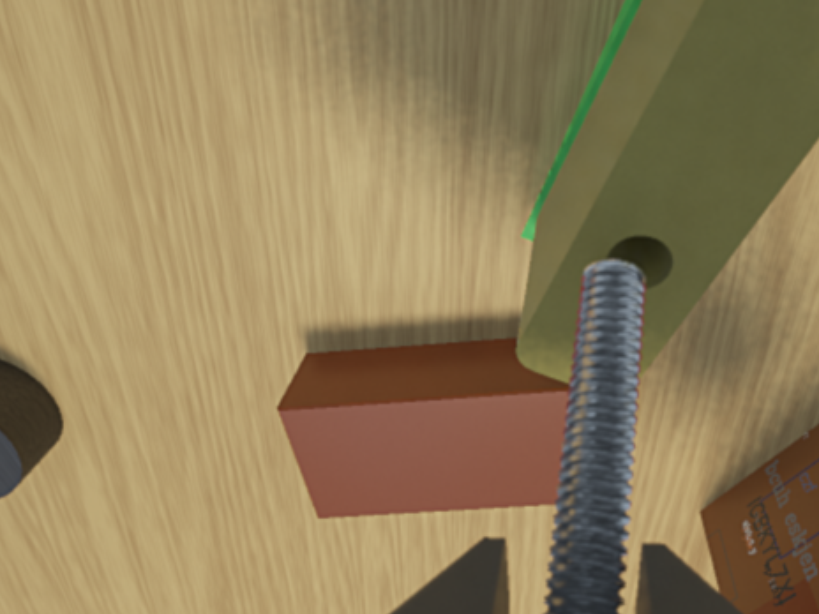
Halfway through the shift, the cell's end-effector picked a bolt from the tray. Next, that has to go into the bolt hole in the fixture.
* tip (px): [614, 277]
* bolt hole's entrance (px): [639, 263]
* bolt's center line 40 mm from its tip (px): [589, 538]
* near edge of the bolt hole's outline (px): [638, 235]
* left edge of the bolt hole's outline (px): [605, 264]
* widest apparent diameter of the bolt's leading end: 63 px
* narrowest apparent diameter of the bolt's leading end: 36 px
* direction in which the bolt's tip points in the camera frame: [0.13, -0.85, 0.51]
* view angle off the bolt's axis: 54°
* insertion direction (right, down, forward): [0.08, -0.65, 0.75]
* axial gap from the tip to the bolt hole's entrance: 5 mm
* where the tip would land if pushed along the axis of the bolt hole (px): [614, 257]
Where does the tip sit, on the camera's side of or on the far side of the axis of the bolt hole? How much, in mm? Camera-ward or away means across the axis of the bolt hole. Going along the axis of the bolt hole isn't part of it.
camera's side, 1 mm
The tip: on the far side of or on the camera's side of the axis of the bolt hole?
camera's side
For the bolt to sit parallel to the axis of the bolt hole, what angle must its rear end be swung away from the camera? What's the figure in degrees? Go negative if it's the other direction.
-17
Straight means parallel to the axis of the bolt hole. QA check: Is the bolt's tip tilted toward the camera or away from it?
The tip is tilted 17° toward the camera.
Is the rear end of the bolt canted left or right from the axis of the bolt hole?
left
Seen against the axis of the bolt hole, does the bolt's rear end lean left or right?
left
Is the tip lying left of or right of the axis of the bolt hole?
left
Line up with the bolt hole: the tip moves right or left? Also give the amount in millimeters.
right, 4 mm
